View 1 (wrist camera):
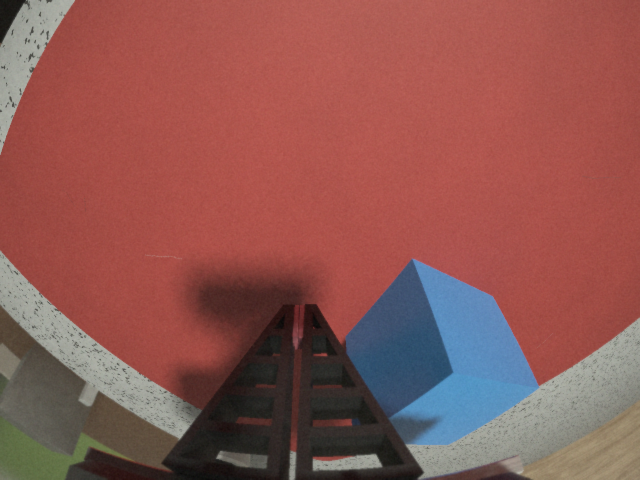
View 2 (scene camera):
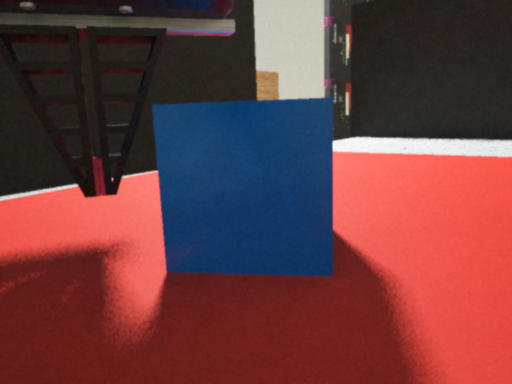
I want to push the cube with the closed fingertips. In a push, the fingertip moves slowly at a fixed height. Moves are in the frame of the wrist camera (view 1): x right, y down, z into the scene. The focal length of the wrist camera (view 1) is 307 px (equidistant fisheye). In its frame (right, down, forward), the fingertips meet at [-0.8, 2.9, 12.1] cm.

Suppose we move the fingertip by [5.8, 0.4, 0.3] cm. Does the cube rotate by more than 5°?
Yes.

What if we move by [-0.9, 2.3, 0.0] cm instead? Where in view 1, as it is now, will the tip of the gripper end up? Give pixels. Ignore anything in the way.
[280, 363]
